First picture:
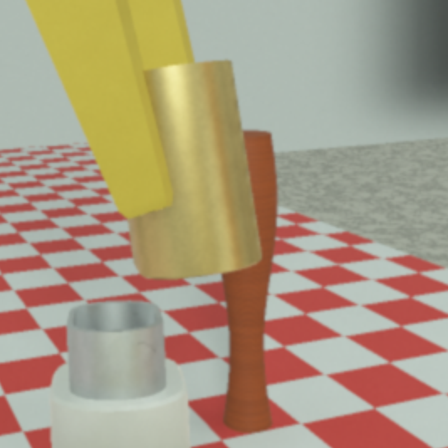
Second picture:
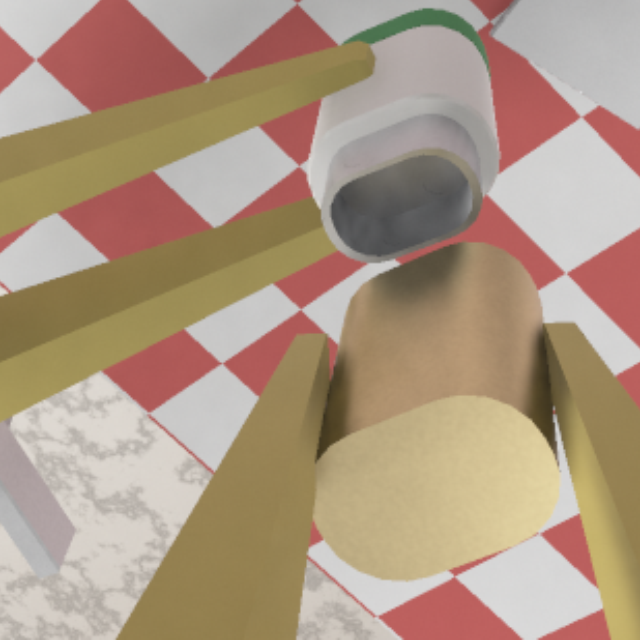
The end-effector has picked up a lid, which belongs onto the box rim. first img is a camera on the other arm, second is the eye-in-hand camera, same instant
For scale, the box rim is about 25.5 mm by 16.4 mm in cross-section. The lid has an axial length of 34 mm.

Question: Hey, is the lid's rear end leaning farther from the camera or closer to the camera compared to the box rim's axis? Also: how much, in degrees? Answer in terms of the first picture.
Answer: Closer, 1°
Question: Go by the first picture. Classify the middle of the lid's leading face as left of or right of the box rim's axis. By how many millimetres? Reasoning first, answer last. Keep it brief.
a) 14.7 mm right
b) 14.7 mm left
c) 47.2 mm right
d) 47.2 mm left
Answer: Leading end at (195, 261), box rim at (114, 315)
Gap along the axis ≈ 8.6 mm
Pushed straight on, it lands at (197, 310)
Its miss has a component of 83.6 px right
Scale that way ≈ 5.7 px/mm
Offset = 83.6 / 5.7 = 14.7 mm
So: a
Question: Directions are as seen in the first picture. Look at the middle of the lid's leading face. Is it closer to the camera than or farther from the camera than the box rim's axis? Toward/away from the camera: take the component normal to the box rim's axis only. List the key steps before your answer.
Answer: The first picture: leading end at (195, 261), box rim at (114, 315)
The second picture: leading end at (442, 317), box rim at (401, 206)
Let g be the gap along the axis, d the offset away from the first picture's camera, and s the offset to the right in the first picture
s ≈ 14.7 mm
In the first picture it looks 8.5 mm out along the axis: 0.98 g + 0.21 d - 0.01 s = 8.5
In the second picture it looks 7.0 mm across the axis (right is positive): 0.92 d + 0.4 s = 7.0
Solving: g = 8.6 mm, d = 1.2 mm
So: Farther
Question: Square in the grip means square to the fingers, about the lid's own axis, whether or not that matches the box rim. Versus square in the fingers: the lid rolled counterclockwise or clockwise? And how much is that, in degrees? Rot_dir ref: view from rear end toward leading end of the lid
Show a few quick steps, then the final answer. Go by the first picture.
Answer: Across its leading end, its midline runs from (136, 270) to (253, 252)
Square in the fingers, that would run from (139, 266) to (253, 256)
So it's rolled about 24° counterclockwise
So: Counterclockwise, 24°
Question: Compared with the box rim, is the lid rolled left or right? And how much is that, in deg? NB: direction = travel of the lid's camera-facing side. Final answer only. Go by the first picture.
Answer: Right, 3°
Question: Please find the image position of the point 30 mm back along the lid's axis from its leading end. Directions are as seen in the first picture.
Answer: (169, 93)
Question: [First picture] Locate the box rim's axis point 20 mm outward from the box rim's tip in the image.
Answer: (108, 201)
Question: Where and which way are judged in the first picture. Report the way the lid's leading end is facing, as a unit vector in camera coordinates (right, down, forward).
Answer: [0.15, 0.99, -0.04]
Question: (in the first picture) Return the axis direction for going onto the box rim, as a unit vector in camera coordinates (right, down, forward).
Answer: [0.05, 1.00, -0.04]
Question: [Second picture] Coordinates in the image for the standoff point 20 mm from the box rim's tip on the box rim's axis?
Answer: (397, 290)
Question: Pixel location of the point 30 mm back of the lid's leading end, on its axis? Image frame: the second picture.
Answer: (433, 466)
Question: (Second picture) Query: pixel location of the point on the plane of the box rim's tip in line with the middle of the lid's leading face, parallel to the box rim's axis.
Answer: (441, 280)
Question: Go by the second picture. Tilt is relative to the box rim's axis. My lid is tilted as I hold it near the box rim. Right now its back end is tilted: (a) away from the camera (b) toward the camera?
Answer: b
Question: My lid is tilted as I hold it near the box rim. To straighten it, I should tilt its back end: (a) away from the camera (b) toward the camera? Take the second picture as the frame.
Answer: a
